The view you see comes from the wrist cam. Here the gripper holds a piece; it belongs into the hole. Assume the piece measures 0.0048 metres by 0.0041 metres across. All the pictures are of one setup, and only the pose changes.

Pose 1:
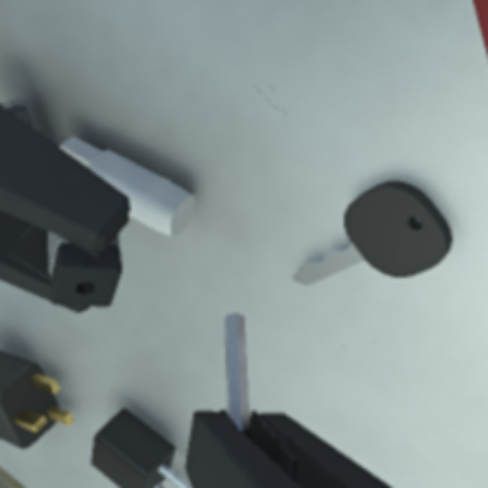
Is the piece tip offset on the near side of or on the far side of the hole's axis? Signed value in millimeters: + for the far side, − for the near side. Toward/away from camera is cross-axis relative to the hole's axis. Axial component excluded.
10.8
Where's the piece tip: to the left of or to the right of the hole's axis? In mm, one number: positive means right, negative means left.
32.0

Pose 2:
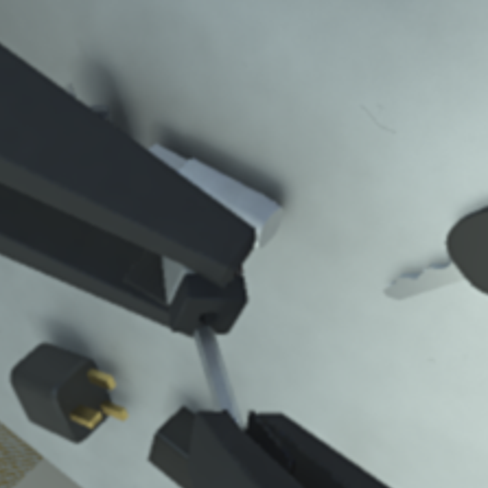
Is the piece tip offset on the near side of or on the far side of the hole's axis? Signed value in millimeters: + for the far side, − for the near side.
3.9
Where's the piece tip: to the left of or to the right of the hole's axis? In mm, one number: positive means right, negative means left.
-1.7

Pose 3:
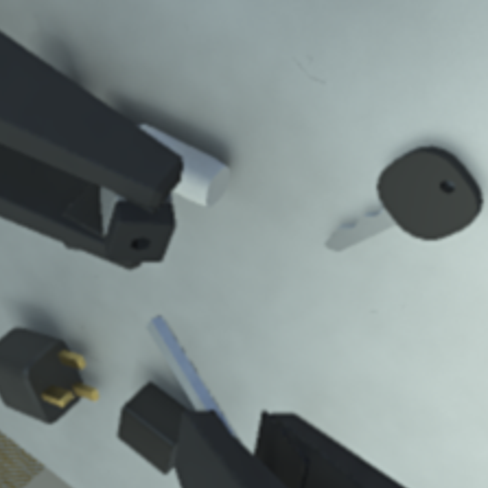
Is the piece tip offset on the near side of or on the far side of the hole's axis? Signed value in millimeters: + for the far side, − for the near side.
-4.0
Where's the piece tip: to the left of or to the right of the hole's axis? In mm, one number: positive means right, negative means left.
1.1

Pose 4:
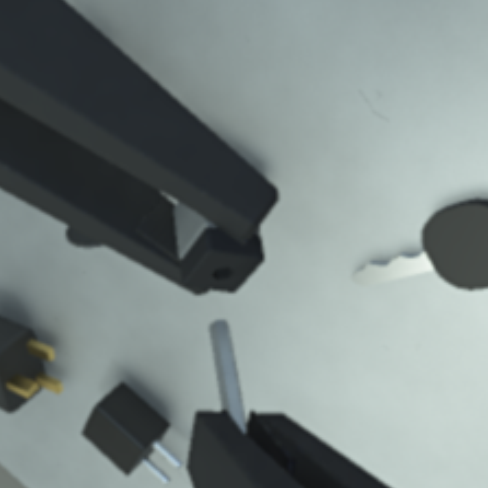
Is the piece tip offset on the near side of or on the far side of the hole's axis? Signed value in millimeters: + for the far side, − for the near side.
3.8
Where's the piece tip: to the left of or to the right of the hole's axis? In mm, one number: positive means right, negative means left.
-2.4

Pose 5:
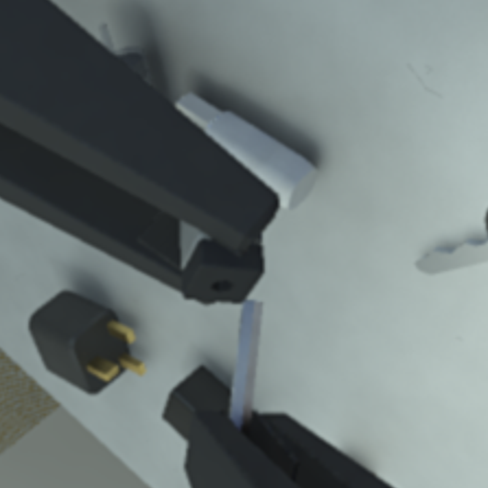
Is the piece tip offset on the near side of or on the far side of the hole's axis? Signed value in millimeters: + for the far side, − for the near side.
1.9
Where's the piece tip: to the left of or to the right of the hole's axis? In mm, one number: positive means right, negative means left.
6.1

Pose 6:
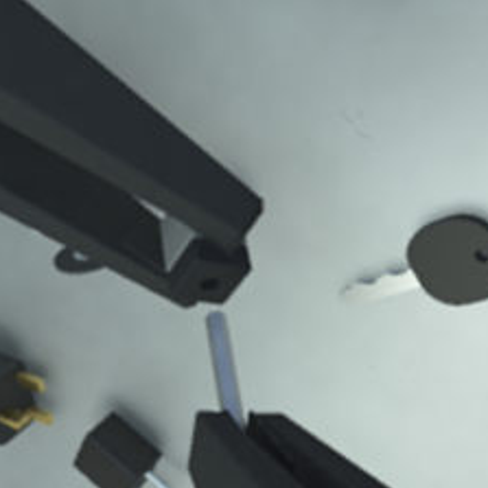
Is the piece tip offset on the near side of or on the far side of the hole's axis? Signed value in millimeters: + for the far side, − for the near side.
0.2
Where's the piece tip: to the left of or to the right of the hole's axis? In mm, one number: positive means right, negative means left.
-0.1

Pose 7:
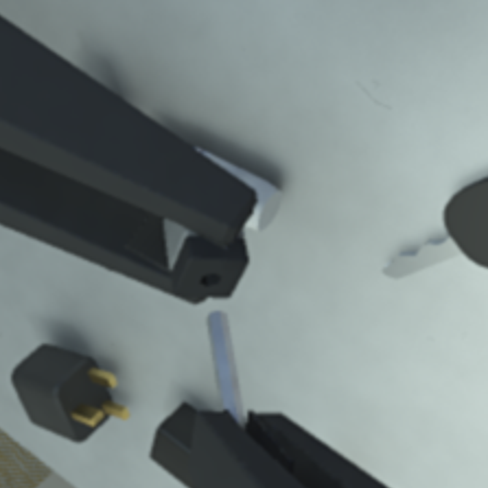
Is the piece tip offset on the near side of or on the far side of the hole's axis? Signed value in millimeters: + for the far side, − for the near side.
0.0
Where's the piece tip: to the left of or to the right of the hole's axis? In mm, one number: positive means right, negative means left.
0.0
